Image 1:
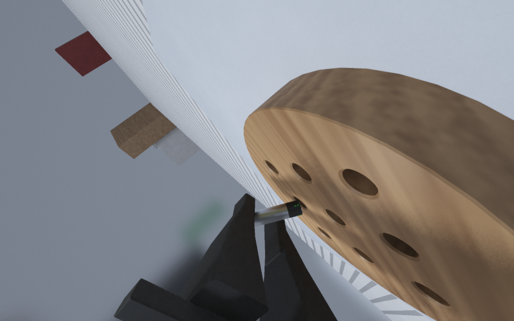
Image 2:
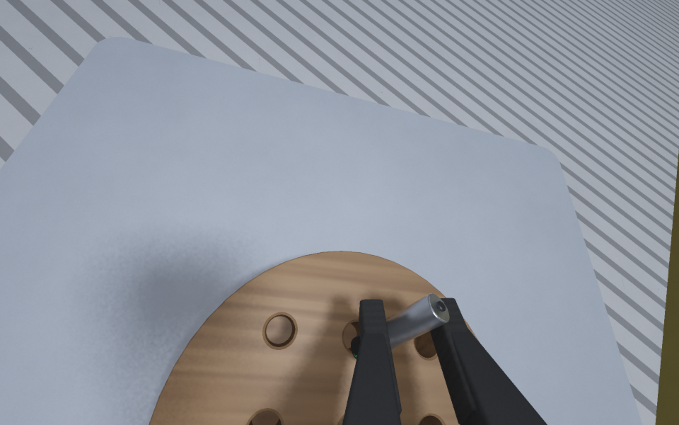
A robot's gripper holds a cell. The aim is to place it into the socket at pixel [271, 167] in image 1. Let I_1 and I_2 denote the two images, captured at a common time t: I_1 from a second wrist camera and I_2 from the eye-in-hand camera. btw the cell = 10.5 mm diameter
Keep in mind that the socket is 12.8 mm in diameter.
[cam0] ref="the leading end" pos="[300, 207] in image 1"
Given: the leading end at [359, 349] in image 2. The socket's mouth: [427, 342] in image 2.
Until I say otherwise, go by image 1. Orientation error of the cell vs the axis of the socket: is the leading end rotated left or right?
Right

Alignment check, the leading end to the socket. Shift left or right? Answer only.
Left

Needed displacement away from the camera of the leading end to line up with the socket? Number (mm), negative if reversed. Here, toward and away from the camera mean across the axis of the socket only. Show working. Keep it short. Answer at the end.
Image 1: leading end at [300, 207], socket at [271, 167]
Image 2: leading end at [359, 349], socket at [427, 342]
Let g be the gap along the axis, d the offset away from image 1's camera, and s the offset to the right in image 1
s ≈ 32.6 mm
In image 1 it looks 4.7 mm out along the axis: 0.96 g + 0.26 d - 0.03 s = 4.7
In image 2 it looks 5.6 mm across the axis (down is positive): -0.87 d + 0.5 s = 5.6
Solving: g = 2.6 mm, d = 12.3 mm
Final answer: -12.3

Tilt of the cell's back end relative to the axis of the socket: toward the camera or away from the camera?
Away
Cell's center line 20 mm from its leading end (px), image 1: [272, 214]
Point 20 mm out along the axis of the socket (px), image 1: [249, 188]
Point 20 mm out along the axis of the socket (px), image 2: [453, 345]
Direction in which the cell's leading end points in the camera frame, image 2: [-0.59, 0.61, 0.53]
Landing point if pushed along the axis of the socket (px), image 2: [357, 349]
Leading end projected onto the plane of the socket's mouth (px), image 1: [302, 204]

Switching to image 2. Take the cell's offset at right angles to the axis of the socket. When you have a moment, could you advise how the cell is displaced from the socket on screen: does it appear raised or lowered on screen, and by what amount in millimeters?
Lowered, 7.4 mm

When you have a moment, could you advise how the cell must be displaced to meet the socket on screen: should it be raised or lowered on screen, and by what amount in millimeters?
Raised, 7.4 mm

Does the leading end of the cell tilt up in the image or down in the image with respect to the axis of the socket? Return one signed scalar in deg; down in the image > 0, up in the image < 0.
24

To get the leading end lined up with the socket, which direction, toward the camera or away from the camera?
Away

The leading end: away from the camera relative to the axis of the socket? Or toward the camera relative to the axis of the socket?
Toward

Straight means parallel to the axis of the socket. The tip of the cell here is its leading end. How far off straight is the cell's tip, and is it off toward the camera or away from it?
23°, toward the camera

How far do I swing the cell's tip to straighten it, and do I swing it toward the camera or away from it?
23°, away from the camera
